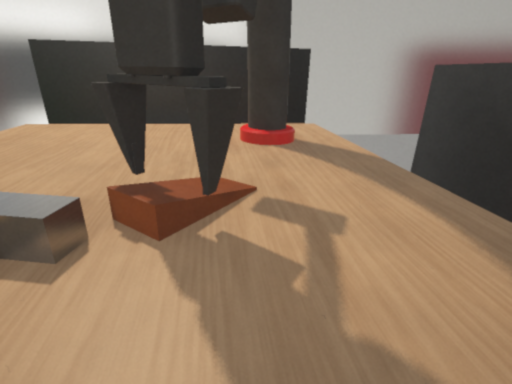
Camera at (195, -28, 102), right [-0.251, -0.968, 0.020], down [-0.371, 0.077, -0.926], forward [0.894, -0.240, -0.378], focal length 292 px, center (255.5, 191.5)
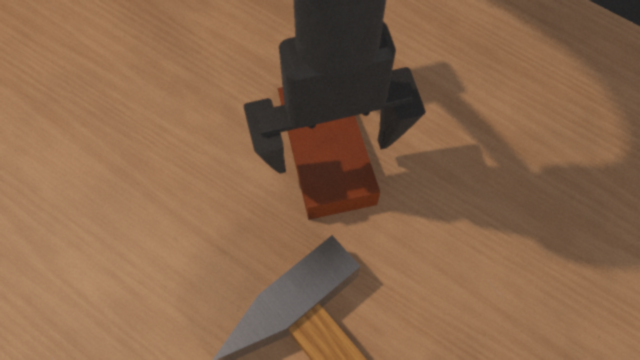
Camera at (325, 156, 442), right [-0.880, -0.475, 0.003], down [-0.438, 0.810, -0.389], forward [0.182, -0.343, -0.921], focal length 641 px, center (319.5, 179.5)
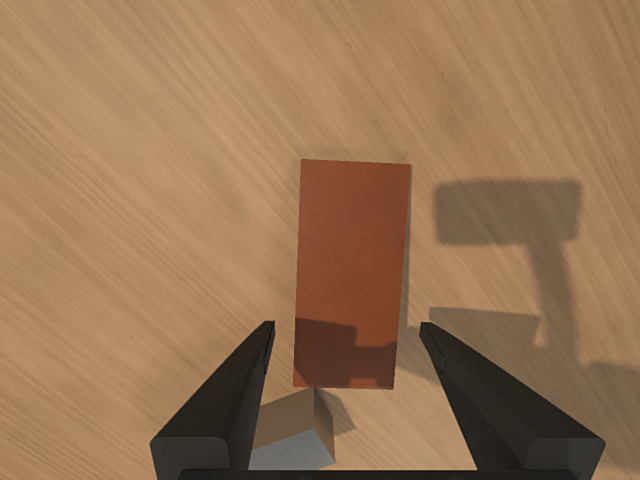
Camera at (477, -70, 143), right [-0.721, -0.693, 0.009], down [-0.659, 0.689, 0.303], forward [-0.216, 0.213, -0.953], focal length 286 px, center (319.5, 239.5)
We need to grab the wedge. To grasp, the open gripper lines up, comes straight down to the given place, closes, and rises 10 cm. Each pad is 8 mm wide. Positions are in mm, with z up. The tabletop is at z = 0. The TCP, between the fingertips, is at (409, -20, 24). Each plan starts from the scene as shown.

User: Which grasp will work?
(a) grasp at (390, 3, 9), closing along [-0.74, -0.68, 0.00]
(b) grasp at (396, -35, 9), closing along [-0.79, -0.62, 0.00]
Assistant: (a)

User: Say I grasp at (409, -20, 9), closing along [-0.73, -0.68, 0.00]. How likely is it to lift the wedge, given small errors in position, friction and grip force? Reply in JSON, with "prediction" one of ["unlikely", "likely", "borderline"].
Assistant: {"prediction": "likely"}

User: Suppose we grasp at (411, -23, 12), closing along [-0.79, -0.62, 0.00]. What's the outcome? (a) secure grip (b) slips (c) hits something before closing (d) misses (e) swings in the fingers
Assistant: a

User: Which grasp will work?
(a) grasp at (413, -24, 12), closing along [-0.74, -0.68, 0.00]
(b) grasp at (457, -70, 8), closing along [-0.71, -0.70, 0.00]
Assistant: (a)

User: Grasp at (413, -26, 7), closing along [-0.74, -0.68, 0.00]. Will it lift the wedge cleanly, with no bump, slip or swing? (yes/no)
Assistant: yes

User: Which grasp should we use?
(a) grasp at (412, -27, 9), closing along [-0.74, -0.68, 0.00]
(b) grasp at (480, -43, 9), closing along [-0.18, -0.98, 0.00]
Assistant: (a)

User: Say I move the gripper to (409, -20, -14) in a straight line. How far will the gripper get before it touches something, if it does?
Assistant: About 25 mm
